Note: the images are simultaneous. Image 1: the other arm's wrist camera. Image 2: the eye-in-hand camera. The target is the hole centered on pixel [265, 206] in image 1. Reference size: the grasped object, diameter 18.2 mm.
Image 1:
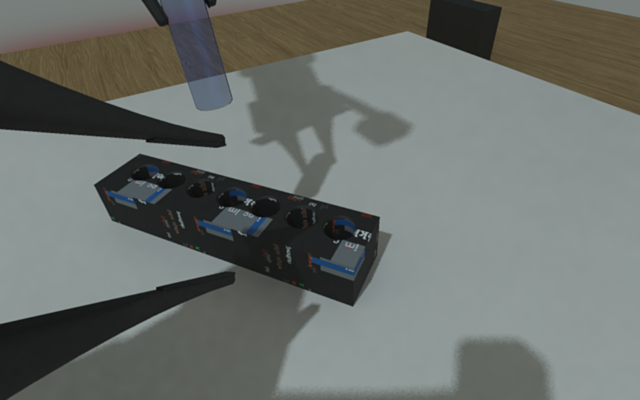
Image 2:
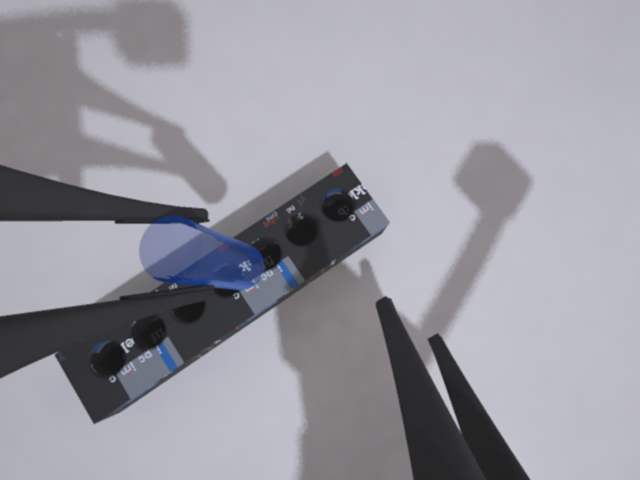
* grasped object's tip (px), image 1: (215, 104)
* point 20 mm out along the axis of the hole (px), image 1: (260, 180)
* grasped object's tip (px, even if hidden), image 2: (242, 267)
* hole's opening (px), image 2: (264, 253)
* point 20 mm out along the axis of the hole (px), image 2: (259, 247)
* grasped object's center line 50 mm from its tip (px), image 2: (188, 253)
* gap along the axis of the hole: 73.0 mm
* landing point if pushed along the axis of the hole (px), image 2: (263, 283)
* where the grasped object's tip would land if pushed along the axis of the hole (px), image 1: (240, 215)
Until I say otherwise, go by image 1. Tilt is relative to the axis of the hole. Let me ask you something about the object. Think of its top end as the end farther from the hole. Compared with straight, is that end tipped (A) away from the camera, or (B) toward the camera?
A
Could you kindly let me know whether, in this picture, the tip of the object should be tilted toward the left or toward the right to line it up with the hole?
The tip should be tilted toward the left.
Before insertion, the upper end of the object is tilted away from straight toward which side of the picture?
Left
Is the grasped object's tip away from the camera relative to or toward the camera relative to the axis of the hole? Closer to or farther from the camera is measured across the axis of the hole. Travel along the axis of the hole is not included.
toward
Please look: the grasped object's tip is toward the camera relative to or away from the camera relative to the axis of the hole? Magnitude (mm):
toward, 4.4 mm
